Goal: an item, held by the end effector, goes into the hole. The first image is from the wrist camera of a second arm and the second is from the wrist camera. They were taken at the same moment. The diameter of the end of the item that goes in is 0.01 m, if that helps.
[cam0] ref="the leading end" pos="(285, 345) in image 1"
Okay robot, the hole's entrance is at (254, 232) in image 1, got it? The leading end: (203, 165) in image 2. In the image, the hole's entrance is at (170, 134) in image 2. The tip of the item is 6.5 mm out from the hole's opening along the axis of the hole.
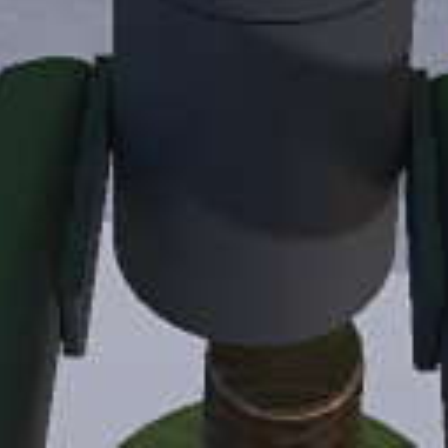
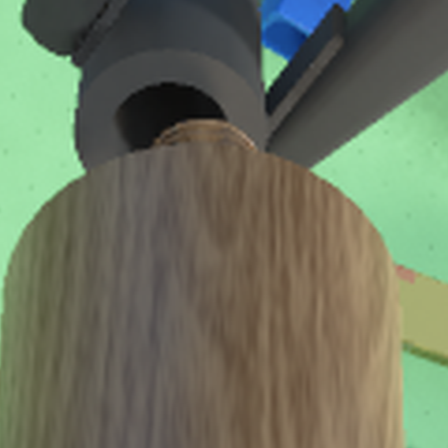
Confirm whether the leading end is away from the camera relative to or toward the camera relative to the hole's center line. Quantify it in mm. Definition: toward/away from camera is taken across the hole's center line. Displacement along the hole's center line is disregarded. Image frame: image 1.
toward, 2.2 mm

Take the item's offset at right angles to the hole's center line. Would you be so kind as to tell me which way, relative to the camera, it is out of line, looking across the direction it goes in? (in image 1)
Toward the camera

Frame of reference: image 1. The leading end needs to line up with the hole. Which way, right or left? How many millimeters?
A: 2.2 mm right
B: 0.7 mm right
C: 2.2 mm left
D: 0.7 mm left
C

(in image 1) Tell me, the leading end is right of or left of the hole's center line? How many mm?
right, 2.2 mm
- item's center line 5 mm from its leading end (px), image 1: (281, 405)
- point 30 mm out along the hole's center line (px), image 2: (161, 345)
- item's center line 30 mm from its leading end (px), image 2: (199, 394)
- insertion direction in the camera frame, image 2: [0.02, -0.50, 0.86]
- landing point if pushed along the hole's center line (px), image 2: (203, 126)
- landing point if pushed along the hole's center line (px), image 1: (289, 261)
